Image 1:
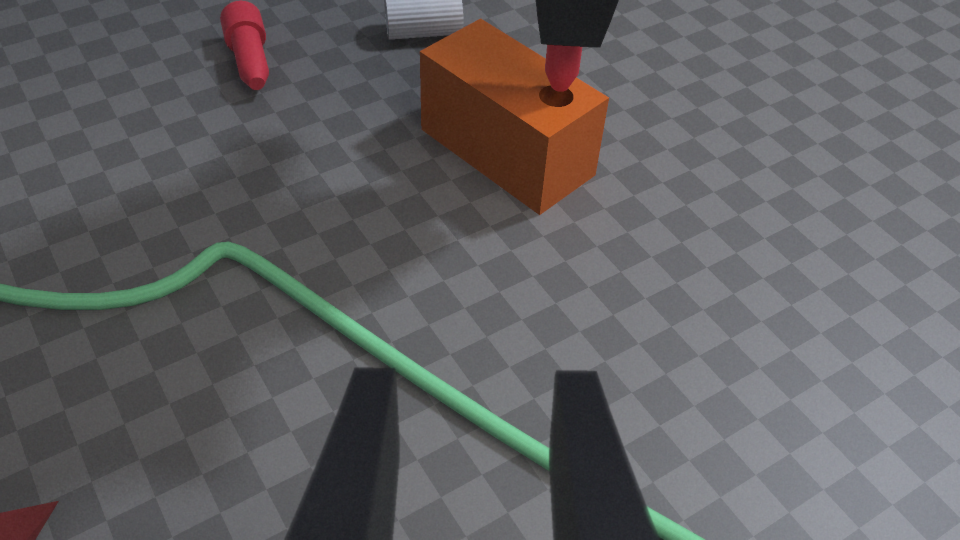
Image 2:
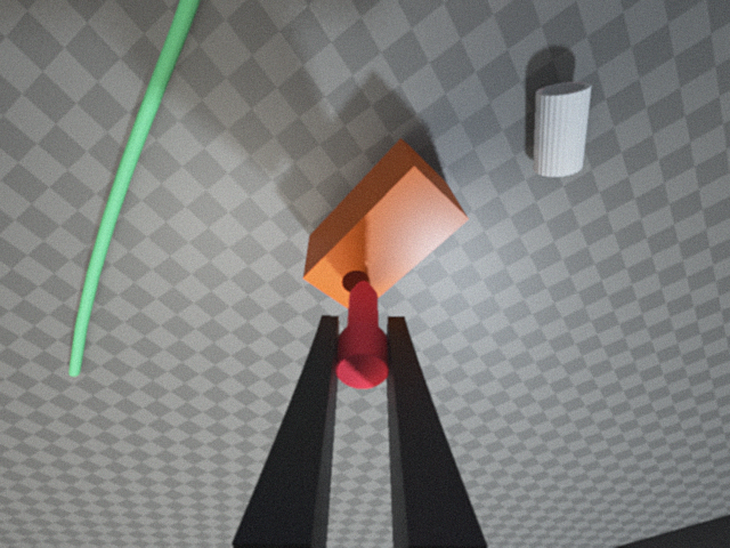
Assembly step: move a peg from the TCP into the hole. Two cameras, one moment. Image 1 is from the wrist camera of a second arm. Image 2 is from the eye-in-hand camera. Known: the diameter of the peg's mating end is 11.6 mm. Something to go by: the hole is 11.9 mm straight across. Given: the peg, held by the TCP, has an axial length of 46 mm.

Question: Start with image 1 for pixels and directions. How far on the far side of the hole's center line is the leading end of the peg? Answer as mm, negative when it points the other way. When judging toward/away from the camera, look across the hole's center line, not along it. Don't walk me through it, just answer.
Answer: 3.1

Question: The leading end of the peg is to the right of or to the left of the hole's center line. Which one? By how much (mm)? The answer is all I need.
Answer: right, 0.8 mm

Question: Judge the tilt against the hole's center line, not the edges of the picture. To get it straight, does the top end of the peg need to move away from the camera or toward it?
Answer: Away

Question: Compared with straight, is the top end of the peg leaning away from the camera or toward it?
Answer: Toward

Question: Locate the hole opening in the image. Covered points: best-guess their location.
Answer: (556, 95)

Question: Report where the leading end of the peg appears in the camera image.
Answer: (560, 85)

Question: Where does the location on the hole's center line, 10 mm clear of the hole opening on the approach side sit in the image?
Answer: (559, 71)

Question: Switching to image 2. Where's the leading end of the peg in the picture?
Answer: (363, 287)

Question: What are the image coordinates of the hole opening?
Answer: (356, 282)

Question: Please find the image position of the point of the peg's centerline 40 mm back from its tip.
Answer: (362, 358)

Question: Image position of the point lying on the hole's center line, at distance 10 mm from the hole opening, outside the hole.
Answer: (356, 297)

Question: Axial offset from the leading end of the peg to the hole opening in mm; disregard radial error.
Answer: 2.0 mm

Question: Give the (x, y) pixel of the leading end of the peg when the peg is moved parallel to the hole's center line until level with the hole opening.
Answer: (363, 284)

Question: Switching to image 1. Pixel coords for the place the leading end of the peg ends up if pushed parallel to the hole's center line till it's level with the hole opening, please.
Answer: (559, 90)

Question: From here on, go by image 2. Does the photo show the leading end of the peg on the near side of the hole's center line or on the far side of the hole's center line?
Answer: far side

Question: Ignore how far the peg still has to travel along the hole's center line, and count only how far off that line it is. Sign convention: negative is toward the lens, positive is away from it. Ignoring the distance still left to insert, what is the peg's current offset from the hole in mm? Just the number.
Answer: 1.2
